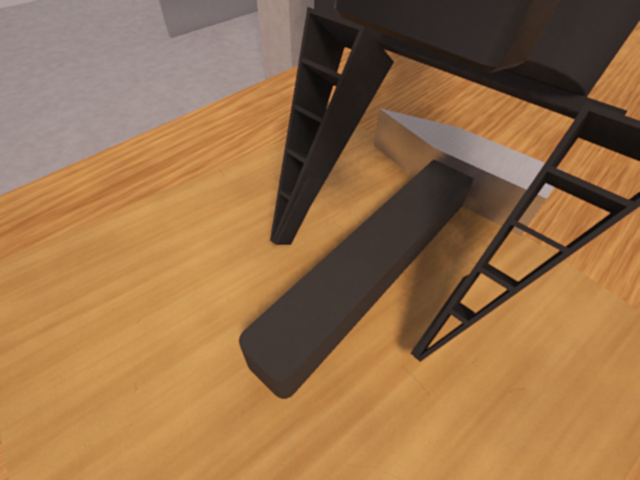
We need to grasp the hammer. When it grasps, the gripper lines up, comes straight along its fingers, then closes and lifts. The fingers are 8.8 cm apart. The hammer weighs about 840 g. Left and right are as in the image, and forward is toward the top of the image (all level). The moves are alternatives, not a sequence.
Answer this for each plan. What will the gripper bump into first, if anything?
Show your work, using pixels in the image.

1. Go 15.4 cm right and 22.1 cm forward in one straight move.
Path of the gripper's tip: (342, 291) to (500, 85)
Height above the table: 1.0 cm to 1.0 cm
After 8.2 cm, a finger hits the hammer at (516, 185).
Answer: The hammer

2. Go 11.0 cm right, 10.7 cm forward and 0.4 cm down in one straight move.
Path of the gripper's tip: (342, 291) to (489, 167)
Height above the table: 1.0 cm to 0.6 cm
After 7.9 cm, a finger hits the hammer at (544, 197).
Answer: The hammer
